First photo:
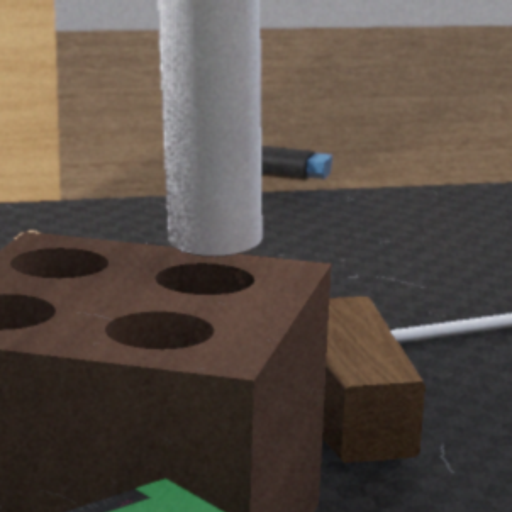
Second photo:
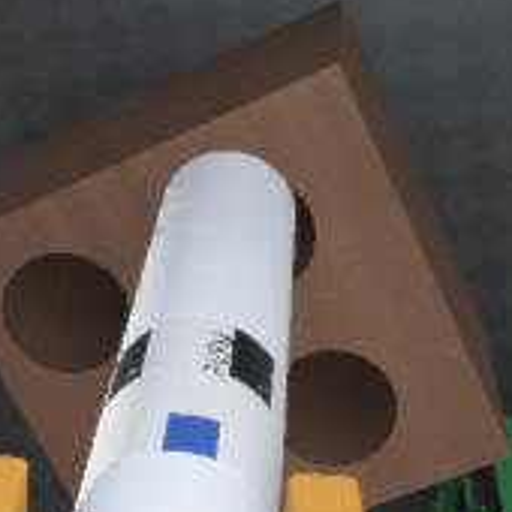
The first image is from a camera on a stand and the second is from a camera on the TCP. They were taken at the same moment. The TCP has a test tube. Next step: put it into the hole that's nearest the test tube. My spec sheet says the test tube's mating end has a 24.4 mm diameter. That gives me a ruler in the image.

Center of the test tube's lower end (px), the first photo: (215, 241)
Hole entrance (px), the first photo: (205, 278)
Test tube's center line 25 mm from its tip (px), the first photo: (212, 148)
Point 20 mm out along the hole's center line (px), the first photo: (206, 203)
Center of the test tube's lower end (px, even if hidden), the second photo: (228, 212)
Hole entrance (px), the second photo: (247, 236)
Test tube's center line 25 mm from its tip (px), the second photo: (219, 270)
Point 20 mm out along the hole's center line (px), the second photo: (239, 273)
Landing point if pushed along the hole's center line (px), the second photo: (232, 199)
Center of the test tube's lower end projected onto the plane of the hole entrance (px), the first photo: (214, 269)

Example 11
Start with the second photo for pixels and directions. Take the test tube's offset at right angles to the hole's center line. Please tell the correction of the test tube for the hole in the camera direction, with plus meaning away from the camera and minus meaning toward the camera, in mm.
+6 mm

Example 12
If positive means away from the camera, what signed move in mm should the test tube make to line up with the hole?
+6 mm

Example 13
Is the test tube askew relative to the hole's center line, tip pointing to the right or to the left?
Left

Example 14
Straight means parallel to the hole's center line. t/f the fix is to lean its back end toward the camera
true
